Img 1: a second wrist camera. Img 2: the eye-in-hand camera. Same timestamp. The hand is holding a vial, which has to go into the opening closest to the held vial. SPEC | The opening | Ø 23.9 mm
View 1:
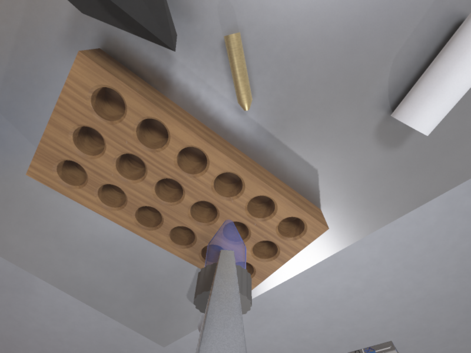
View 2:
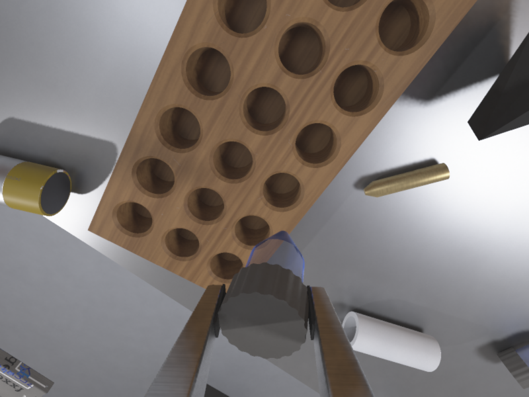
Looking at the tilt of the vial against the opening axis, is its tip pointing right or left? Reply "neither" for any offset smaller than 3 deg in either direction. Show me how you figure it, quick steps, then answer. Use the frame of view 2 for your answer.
Tip at [283, 235]
50 mm back along its center line: [263, 316]
If it were straight, that would be at [285, 318]
The difference has a component of 22.3 px left
At about 3.04 px/mm, that's 22.3 / 3.04 = 7.3 mm
Its back end leans asin(7.3 / 50) = 8° that way, so its tip points right
Answer: right
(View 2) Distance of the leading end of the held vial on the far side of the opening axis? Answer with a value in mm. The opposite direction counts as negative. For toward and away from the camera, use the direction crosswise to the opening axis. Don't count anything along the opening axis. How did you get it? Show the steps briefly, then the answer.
View 2: tip at [283, 235], opening at [281, 192]
View 1: tip at [228, 222], opening at [228, 186]
Let g be the gap along the axis, d the offset away from view 2's camera, and s the offset to the right in view 2
s ≈ -0.1 mm
In view 2 it looks 21.1 mm out along the axis: 0.41 g + 0.91 d = 21.1
In view 1 it looks 23.7 mm out along the axis: 0.52 g - 0.05 d - 0.85 s = 23.7
Solving: g = 45.7 mm, d = 2.6 mm
Answer: 2.6
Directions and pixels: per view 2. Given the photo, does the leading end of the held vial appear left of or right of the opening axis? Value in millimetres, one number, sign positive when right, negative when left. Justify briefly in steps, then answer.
Tip at [283, 235], opening at [281, 192]
Gap along the axis ≈ 45.4 mm
Pushed straight in, it lands at [281, 196]
Its miss has a component of 0.2 px left
Scale that way ≈ 1.62 px/mm
Offset = 0.2 / 1.62 = 0.1 mm
Answer: -0.1
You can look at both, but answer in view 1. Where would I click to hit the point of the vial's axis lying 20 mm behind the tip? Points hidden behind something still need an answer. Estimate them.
[226, 247]
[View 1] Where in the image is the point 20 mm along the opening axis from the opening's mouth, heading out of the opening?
[226, 200]
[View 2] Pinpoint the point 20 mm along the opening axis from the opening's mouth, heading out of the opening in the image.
[282, 206]
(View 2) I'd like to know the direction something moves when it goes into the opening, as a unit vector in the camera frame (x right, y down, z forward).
[0.04, -0.43, 0.90]
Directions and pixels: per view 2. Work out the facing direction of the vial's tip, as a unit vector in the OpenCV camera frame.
[0.19, -0.42, 0.89]
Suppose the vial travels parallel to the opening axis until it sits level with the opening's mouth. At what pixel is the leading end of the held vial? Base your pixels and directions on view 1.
[231, 186]
